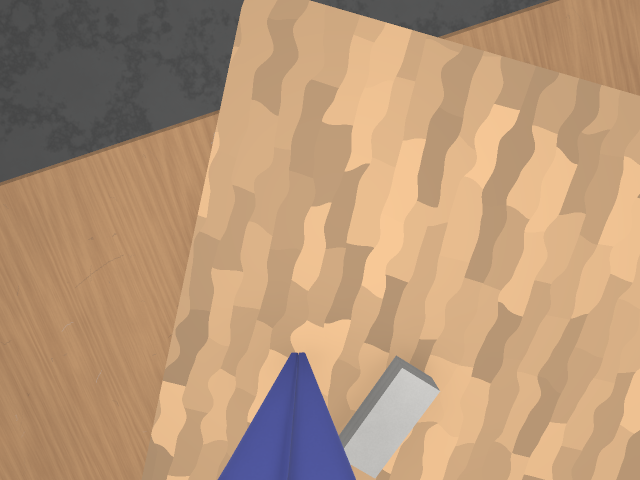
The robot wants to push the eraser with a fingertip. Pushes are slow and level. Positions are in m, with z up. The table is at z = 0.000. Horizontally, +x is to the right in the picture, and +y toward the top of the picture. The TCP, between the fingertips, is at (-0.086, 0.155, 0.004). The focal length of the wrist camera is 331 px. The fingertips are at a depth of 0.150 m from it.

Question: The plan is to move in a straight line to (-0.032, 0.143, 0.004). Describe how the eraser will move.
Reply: It slides, and turns clockwise by about 40° (seen from above).
